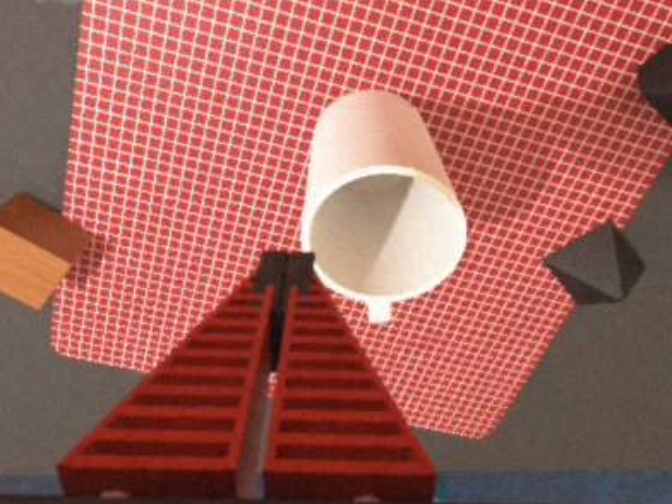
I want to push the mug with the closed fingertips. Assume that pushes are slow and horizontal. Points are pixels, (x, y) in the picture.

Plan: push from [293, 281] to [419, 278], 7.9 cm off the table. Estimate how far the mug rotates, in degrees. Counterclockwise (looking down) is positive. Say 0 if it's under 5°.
32

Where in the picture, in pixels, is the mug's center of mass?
[374, 185]
